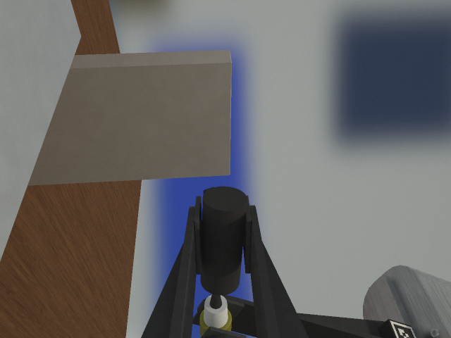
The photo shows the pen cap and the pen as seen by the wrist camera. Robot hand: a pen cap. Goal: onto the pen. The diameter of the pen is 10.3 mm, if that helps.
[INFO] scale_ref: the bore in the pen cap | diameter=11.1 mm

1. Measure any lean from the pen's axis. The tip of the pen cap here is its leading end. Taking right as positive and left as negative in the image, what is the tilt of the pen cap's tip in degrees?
-2°
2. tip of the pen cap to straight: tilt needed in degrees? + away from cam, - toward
+7°
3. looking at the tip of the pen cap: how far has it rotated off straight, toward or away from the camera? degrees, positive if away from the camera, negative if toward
-7°
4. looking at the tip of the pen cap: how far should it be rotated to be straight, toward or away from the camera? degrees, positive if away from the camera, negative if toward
+7°
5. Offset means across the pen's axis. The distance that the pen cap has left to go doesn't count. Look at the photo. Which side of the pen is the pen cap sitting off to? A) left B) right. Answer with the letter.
B
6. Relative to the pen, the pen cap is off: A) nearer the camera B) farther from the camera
A
